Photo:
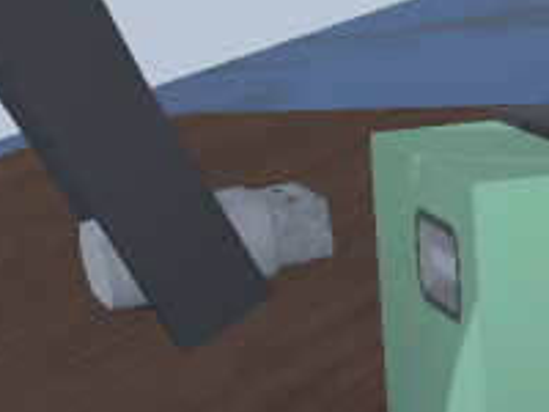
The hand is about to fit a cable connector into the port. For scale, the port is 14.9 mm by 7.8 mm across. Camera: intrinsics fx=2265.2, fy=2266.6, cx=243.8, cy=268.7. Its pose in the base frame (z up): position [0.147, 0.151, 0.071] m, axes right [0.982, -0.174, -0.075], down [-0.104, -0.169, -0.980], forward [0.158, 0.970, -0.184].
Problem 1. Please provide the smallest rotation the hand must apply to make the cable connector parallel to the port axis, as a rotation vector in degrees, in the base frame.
[0, 5, -5]

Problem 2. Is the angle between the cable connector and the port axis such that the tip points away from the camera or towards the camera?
away

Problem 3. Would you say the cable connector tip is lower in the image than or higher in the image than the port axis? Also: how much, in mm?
higher, 7 mm

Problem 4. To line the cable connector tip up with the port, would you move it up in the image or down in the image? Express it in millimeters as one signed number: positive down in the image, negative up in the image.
7

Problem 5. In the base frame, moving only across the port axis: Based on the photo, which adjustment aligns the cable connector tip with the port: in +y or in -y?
-y

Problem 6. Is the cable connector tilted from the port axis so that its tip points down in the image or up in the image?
up

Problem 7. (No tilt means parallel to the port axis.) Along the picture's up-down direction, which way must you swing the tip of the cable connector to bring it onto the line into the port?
Downward

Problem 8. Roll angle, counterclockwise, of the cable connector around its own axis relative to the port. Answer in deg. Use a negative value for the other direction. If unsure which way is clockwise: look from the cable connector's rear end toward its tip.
-2.1

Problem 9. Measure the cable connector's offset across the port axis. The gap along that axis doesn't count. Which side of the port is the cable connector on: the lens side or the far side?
the far side

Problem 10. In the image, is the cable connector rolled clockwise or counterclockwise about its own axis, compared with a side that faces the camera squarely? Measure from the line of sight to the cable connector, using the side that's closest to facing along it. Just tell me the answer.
clockwise

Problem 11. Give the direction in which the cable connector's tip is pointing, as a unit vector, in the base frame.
[0.99, 0.09, 0.10]

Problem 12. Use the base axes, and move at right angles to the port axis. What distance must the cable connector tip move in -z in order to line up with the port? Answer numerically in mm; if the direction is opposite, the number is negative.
-1

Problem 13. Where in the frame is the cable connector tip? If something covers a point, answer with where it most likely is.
(314, 217)

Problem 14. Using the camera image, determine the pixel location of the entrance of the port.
(437, 263)

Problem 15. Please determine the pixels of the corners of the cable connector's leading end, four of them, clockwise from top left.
(293, 180), (326, 199), (335, 256), (301, 235)

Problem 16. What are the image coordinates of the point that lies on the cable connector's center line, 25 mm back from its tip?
(117, 260)

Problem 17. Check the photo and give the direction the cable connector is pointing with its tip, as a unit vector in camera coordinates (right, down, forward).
[0.95, -0.21, 0.22]

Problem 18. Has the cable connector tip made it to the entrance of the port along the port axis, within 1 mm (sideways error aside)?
no

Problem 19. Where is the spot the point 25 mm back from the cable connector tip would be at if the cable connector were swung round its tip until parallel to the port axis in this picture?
(111, 238)

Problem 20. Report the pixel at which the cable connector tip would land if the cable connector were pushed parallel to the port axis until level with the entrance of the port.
(344, 214)
